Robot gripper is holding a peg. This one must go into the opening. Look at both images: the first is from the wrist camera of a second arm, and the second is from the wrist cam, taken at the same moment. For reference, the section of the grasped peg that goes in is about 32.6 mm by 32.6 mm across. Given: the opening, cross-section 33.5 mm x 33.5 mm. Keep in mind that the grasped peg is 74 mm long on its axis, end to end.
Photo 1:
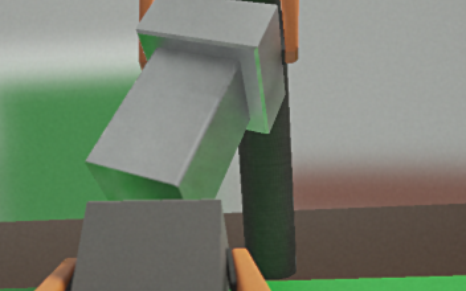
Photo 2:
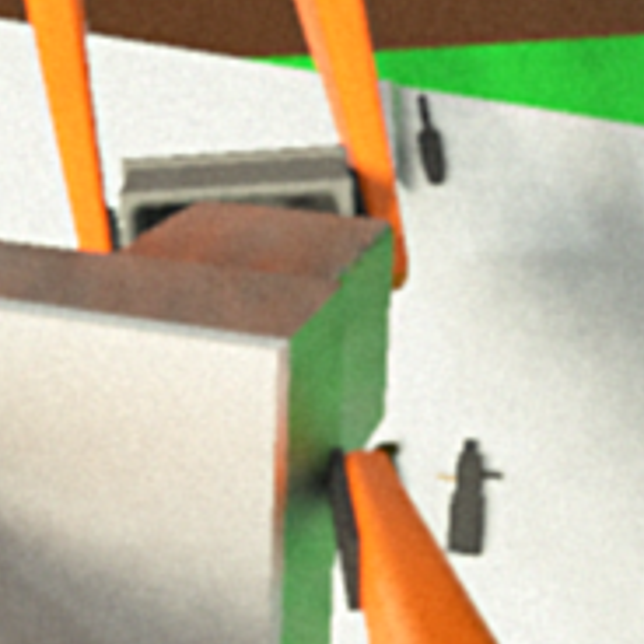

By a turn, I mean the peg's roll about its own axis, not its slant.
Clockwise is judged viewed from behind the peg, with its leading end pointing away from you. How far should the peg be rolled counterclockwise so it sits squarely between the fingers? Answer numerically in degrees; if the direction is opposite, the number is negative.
3
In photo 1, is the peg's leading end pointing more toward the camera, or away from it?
toward
